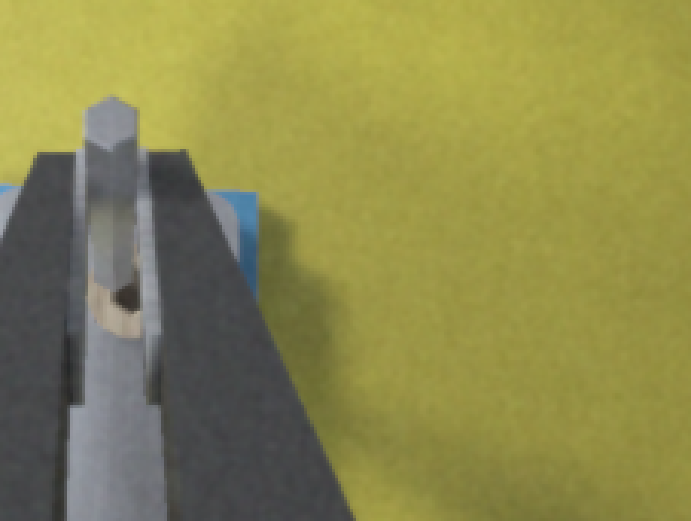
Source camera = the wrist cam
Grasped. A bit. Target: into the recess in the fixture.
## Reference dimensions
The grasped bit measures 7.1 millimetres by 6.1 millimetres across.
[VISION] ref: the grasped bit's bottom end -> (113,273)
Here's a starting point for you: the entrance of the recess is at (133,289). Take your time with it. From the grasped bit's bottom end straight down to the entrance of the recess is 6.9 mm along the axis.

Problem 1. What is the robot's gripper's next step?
Swing the bit's tail end 4° left and 4° toward the bottom of the picture, pivoting on its tip. Turn it 4° clockwise, as seen from its tail end. Shift the bit 2.9 mm right and 1.4 mm toward the bottom of the picture. Then guide it straight in.

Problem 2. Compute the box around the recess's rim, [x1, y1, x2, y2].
[113, 268, 153, 311]

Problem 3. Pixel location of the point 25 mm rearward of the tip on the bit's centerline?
(112,221)

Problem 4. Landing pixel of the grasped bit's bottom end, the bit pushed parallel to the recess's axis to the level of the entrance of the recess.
(116,282)
